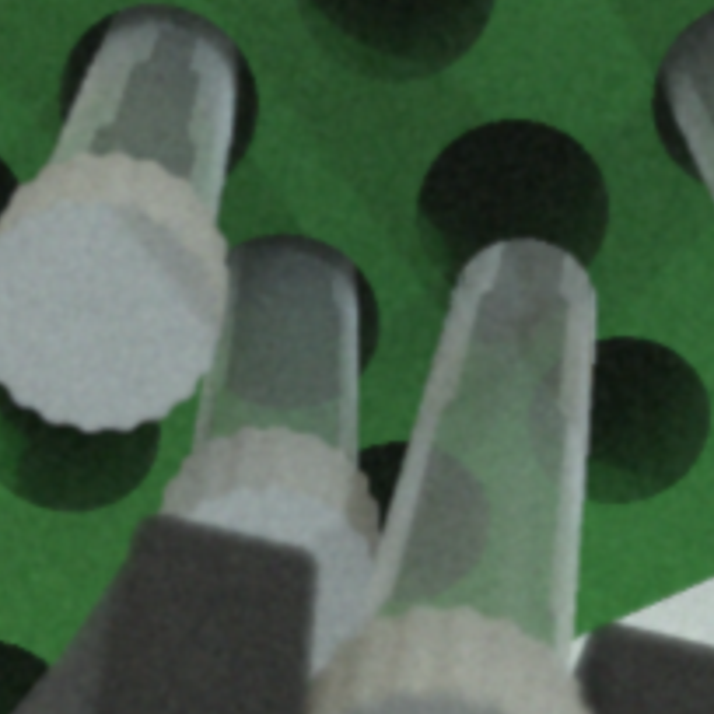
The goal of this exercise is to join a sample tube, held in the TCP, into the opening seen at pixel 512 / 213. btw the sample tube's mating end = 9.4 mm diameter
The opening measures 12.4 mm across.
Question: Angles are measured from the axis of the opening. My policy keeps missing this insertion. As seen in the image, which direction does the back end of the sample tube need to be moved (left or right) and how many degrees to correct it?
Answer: Right, 6 degrees
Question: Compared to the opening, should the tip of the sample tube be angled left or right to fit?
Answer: Left.
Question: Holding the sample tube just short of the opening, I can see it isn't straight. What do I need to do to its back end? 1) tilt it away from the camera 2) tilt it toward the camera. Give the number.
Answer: 1
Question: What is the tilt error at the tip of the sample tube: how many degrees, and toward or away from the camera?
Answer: 5° away from the camera
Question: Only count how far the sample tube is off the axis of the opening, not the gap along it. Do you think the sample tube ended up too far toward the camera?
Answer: No
